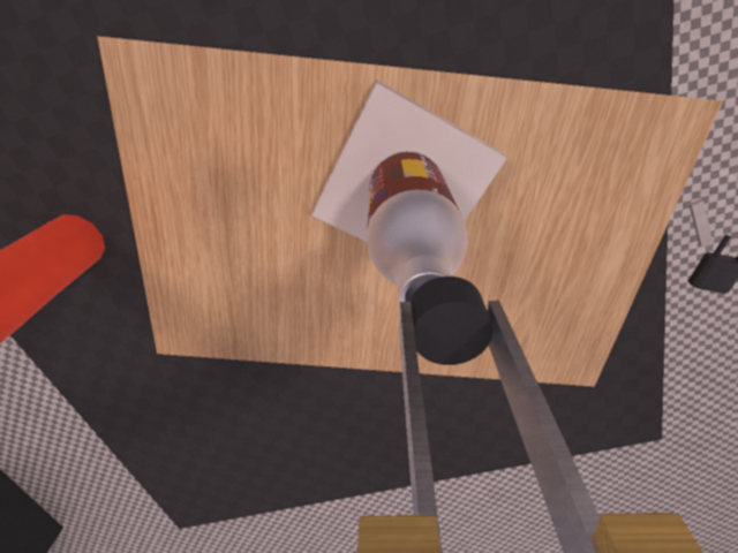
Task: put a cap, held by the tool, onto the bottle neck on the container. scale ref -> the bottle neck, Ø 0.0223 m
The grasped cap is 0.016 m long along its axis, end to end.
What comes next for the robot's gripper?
Tilt the cap's tail end 2 degrees nearer to the camera, pivoting on its leading end. Move the cap 5 mm to the left. Then push it straight on.
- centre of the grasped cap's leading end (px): (445, 306)
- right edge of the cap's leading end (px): (482, 299)
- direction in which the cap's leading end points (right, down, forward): [0.00, -0.51, 0.86]
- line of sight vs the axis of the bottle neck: 33 degrees
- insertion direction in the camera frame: [0.01, -0.48, 0.88]
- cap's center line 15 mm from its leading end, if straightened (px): (451, 331)
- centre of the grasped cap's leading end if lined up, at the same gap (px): (430, 311)
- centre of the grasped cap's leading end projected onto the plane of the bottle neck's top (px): (442, 293)
